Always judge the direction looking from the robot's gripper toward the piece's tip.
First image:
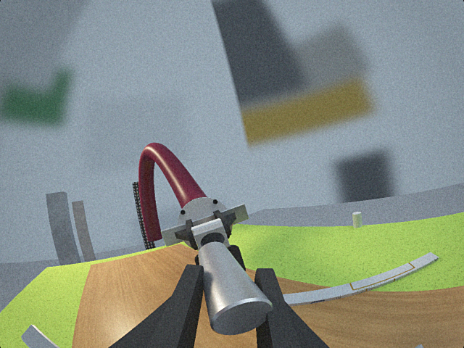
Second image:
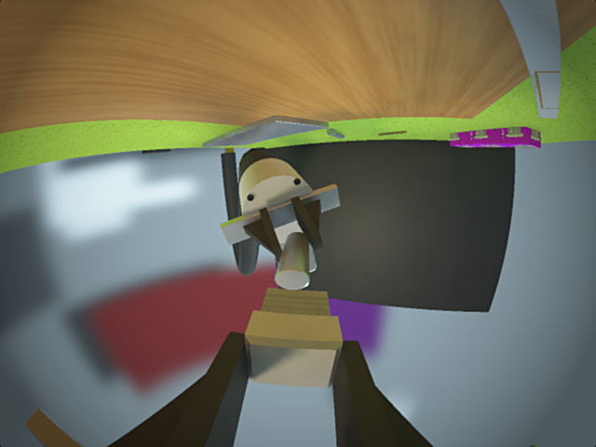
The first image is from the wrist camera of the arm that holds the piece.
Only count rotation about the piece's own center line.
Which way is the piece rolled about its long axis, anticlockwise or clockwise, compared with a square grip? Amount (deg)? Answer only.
20° anticlockwise
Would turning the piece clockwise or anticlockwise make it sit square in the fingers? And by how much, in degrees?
20° clockwise
